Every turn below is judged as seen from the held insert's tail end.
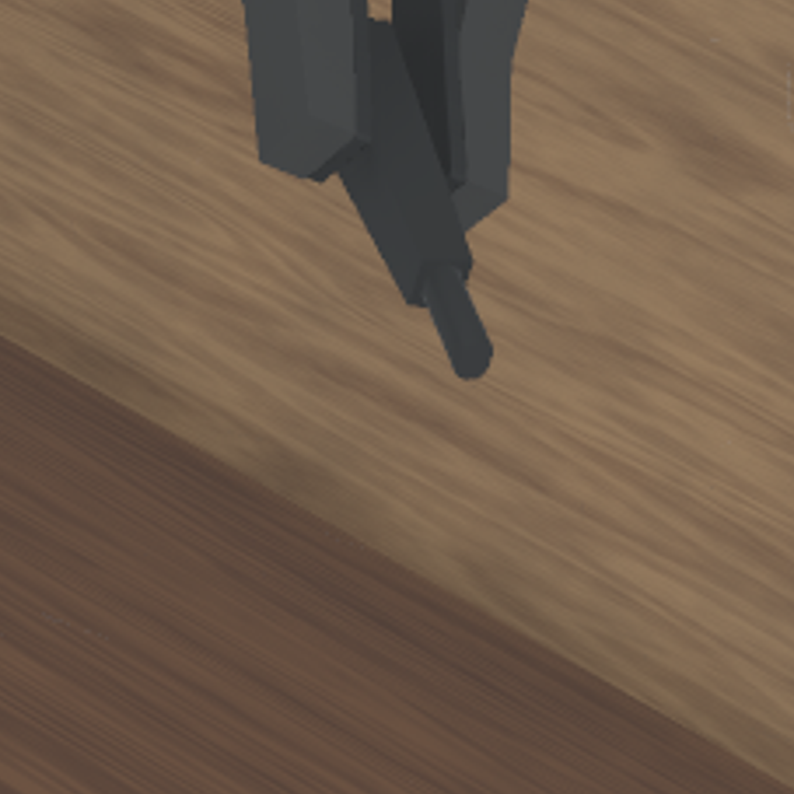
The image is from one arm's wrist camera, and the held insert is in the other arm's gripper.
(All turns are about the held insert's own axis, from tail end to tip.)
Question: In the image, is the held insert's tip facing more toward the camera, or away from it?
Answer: Toward
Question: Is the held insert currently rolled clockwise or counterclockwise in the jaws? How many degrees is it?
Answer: Clockwise, 19°
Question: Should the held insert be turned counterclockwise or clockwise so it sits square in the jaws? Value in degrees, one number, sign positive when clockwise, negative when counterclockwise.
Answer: -19
